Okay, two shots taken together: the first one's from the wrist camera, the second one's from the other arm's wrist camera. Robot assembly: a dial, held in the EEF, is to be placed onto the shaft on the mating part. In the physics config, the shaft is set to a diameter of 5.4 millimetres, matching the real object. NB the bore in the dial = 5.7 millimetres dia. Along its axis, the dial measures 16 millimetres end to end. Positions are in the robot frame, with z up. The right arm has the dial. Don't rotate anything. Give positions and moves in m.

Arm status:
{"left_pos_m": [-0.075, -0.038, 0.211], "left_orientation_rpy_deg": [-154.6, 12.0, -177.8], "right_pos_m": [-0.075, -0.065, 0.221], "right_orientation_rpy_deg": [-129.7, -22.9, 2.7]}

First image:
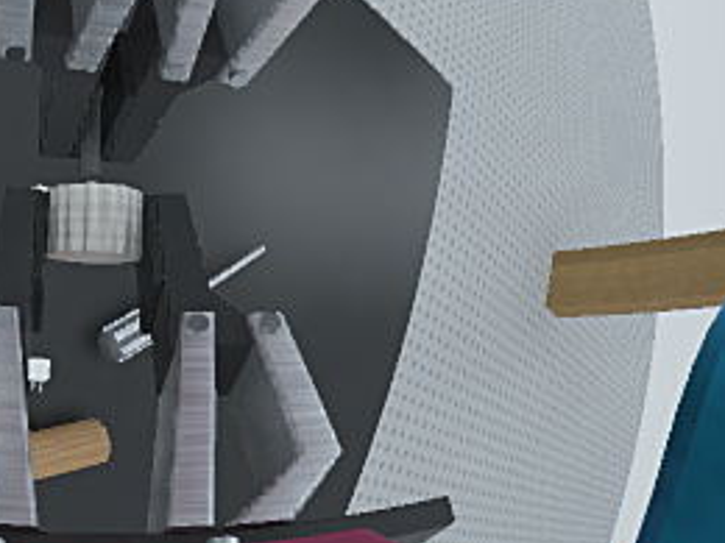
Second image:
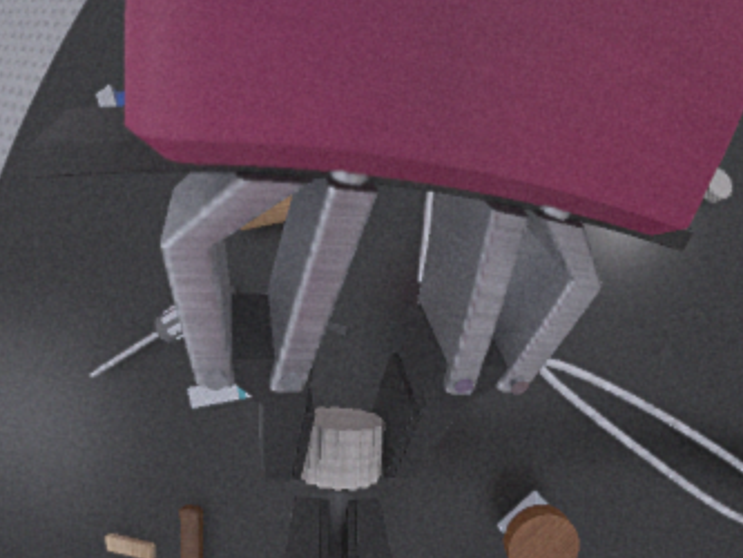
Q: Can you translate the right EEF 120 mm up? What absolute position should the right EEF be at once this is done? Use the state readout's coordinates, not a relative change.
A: [-0.075, -0.065, 0.341]
